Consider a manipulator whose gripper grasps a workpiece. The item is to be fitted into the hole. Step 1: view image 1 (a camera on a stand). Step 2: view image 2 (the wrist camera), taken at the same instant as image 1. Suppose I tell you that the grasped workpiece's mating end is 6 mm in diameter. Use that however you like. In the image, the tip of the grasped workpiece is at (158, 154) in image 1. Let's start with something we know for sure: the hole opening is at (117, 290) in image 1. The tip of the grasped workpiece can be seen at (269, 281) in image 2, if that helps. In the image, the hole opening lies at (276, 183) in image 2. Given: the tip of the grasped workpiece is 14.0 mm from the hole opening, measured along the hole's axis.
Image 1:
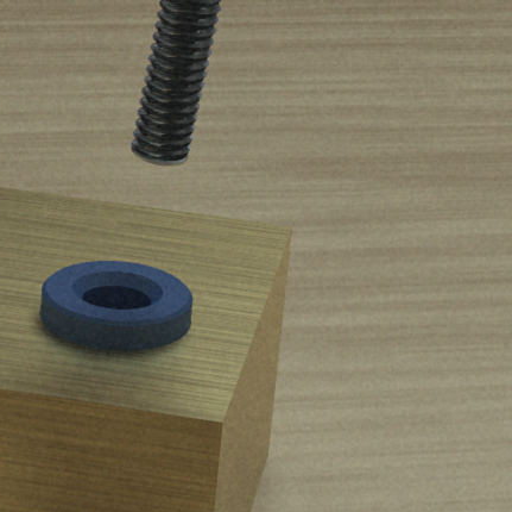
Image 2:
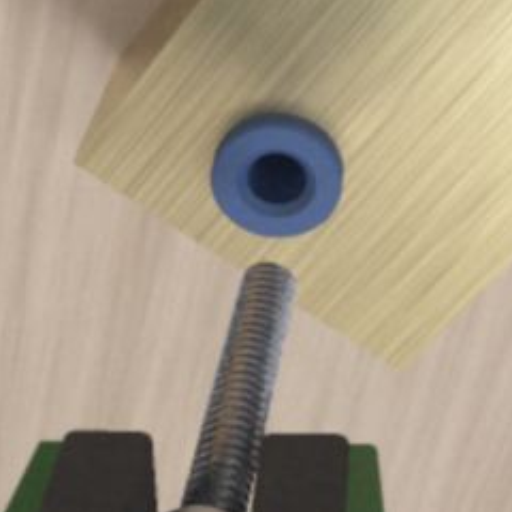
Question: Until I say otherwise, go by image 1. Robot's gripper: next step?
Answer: Swing the workpiece's back end 7 degrees to the left, pivoting on its leading end. Shift the workpiece 3.1 mm to the left and 2.1 mm toward the viewer. Then slide it straight in.
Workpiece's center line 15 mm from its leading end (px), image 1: (188, 12)
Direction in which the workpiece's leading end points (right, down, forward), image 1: [-0.16, 0.87, 0.46]
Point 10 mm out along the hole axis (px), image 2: (268, 231)
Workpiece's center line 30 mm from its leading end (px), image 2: (215, 504)
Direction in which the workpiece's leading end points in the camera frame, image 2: [0.07, -0.52, 0.85]
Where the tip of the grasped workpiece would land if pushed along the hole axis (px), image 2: (280, 211)
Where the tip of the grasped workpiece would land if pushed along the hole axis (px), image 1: (148, 283)
